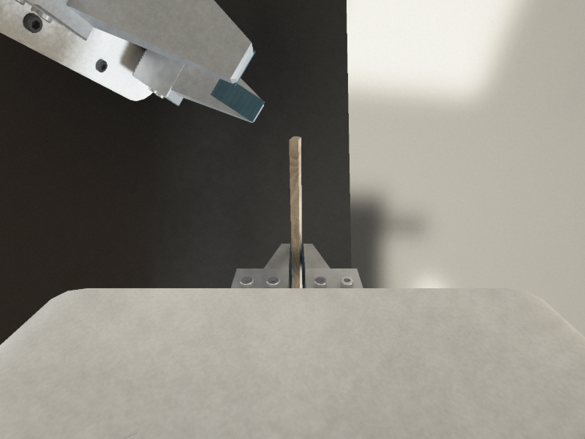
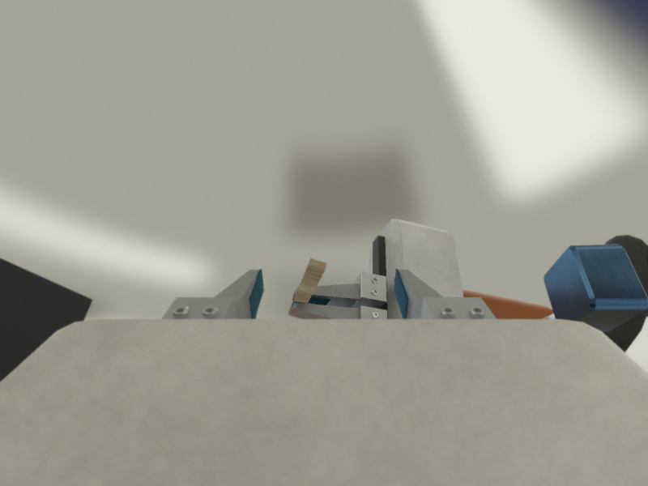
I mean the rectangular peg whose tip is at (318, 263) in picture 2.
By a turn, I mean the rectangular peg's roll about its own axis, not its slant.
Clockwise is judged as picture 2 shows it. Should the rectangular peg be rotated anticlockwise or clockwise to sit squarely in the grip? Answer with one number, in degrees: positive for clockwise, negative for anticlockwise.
-7.8
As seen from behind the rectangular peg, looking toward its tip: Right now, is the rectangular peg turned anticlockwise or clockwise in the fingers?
Anticlockwise
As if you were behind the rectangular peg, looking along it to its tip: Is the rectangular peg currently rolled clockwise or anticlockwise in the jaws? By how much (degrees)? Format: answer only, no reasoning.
7.8 deg anticlockwise
